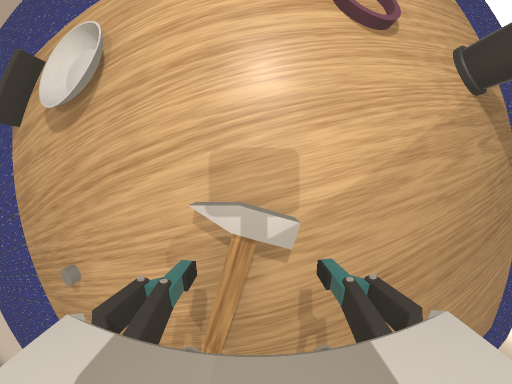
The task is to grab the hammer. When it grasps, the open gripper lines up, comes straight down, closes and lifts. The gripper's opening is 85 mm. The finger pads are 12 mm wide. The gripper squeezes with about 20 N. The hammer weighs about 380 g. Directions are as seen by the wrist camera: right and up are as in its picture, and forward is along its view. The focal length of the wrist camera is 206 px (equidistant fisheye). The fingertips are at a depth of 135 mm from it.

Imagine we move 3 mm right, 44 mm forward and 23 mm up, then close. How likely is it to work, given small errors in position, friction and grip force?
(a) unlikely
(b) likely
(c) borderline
b

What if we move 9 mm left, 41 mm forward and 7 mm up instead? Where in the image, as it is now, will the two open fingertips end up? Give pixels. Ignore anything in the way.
[199, 243] and [294, 243]

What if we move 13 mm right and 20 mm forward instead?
[219, 260] and [325, 257]

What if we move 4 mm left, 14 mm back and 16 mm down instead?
[186, 296] and [314, 296]

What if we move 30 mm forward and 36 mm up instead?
[204, 213] and [308, 212]
